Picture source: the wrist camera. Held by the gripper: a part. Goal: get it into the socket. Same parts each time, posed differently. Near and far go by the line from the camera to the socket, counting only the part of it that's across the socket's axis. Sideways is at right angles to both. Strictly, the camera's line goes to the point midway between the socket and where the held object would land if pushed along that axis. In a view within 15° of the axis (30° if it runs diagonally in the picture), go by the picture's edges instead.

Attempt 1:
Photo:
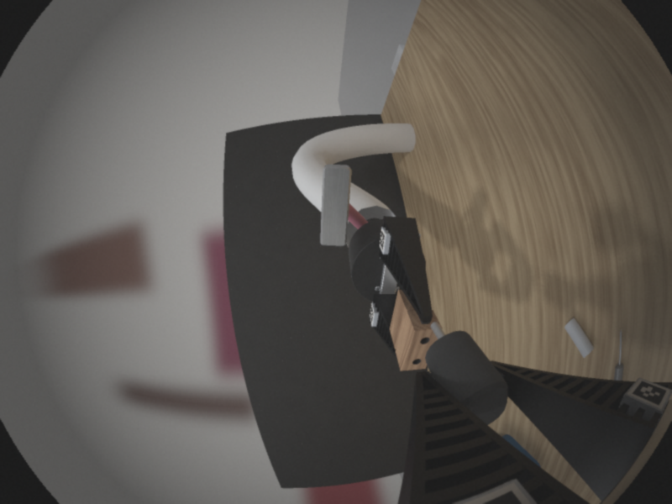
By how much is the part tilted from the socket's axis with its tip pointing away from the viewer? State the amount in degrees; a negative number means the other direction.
7
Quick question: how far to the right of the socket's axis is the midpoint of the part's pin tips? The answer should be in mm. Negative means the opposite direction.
12.5
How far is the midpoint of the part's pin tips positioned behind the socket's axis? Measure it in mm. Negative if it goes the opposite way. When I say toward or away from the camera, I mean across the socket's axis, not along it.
-12.5
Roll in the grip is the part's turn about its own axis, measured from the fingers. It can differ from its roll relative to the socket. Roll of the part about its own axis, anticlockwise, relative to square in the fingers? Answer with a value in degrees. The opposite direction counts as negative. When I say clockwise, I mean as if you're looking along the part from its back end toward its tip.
30
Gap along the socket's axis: 5.1 mm

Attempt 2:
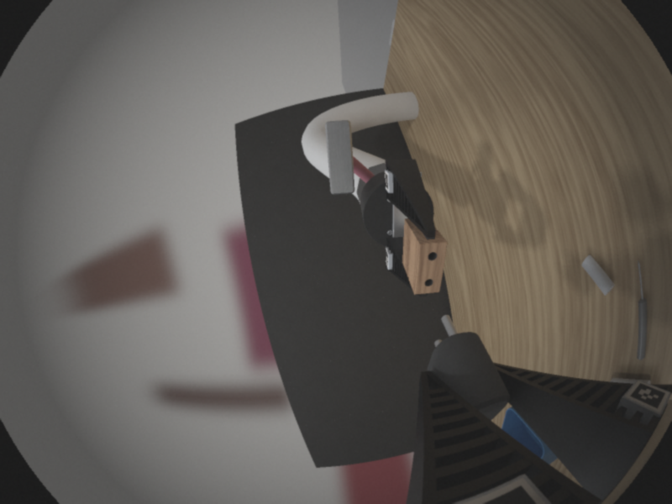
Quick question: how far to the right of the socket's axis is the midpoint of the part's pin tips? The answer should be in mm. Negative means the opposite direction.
-8.5
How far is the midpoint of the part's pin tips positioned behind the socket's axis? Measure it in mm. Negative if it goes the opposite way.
12.9
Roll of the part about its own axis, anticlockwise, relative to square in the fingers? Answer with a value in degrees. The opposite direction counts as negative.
7
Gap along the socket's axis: 35.0 mm

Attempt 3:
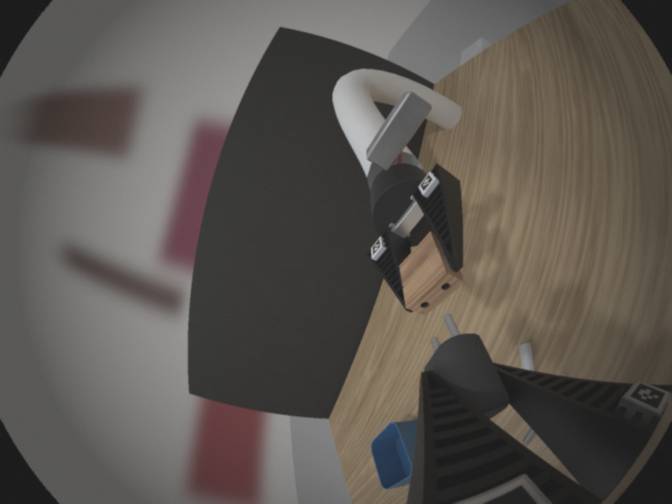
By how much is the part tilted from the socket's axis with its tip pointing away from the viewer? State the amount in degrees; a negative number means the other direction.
1
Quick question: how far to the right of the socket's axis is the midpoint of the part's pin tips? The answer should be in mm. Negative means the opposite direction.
-1.4
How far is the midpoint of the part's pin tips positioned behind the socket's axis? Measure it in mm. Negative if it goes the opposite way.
-5.1
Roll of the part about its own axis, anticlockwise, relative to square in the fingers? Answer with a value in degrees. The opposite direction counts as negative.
-2
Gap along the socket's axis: 25.8 mm

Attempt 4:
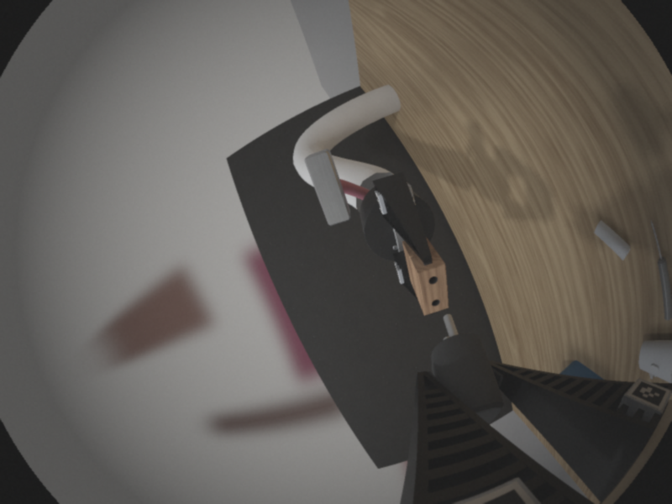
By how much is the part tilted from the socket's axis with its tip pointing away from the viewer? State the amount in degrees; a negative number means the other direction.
0
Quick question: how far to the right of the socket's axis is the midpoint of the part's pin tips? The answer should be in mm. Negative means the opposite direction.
-2.3
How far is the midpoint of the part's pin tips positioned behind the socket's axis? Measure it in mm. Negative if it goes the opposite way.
0.2
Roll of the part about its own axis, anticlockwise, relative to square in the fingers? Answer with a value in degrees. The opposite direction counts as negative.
20
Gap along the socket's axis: 29.1 mm

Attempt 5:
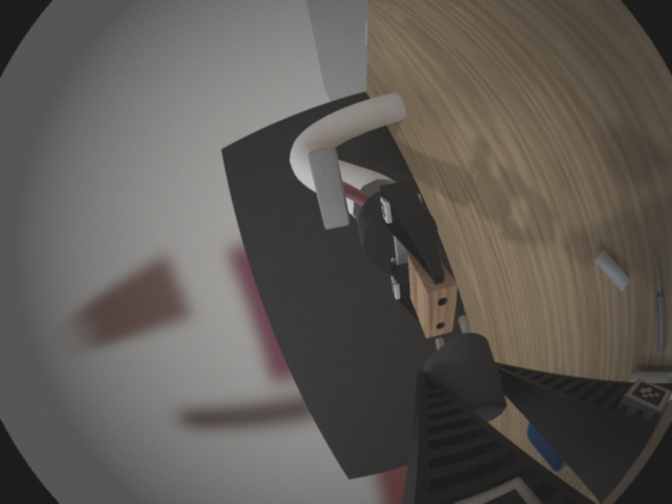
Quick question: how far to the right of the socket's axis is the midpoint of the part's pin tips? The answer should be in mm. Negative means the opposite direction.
0.6
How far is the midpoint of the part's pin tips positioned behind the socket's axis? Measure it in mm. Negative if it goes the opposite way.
2.0
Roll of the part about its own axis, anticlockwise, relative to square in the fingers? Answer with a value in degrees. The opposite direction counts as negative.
-22
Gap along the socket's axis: 10.9 mm

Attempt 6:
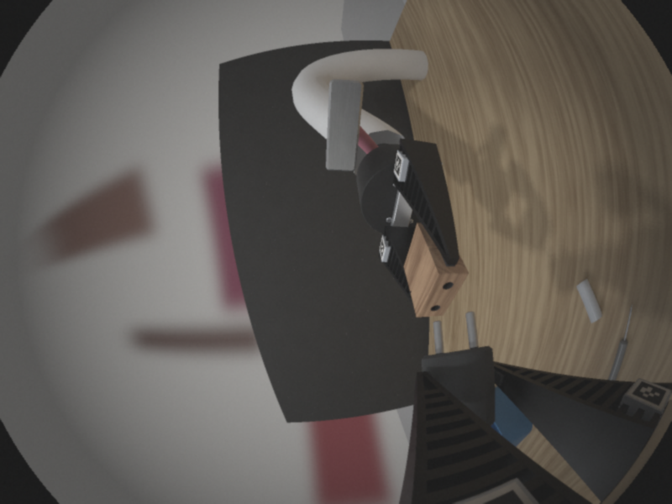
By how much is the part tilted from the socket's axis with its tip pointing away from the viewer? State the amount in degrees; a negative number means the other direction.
-18
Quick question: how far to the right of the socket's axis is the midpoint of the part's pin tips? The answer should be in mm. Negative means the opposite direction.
2.4
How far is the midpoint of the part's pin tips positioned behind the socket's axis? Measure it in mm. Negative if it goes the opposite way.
-3.4
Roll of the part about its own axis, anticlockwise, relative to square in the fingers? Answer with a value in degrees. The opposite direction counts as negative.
-29
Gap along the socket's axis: 15.0 mm
